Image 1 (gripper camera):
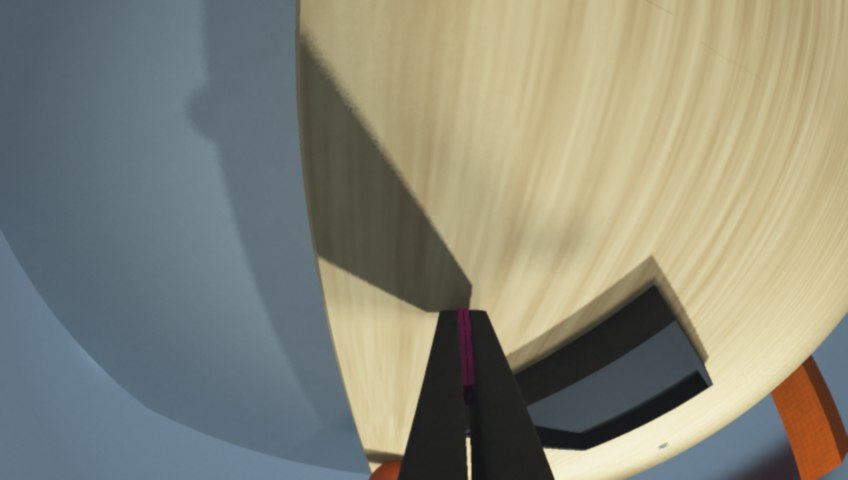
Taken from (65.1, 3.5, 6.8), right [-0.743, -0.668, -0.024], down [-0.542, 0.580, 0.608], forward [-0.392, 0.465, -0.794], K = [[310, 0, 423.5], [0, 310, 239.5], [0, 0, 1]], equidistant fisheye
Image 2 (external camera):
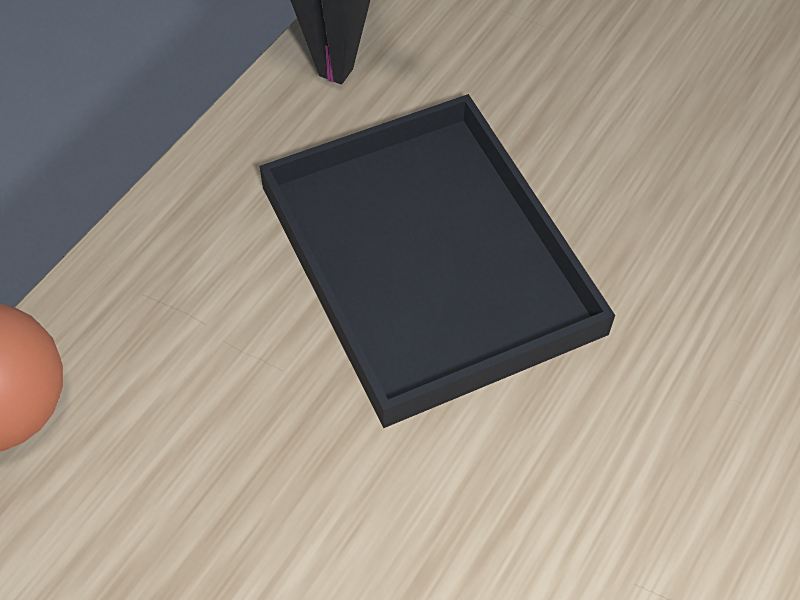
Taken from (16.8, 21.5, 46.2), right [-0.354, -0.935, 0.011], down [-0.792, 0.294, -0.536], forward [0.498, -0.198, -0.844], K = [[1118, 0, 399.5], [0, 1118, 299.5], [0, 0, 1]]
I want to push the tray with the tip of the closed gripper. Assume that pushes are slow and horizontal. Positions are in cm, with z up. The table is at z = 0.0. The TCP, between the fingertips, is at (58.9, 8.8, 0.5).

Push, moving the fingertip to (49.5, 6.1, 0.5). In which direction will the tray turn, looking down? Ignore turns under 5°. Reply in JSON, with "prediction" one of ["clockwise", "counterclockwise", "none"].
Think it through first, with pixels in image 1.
The push goes from (461, 320) to (624, 364).
In image 1, it goes mostly right.
The center of mass is at (608, 396).
The push's line passes above the center of mass.
Pushing right, above the center of mass, turns it clockwise.
Answer: {"prediction": "clockwise"}
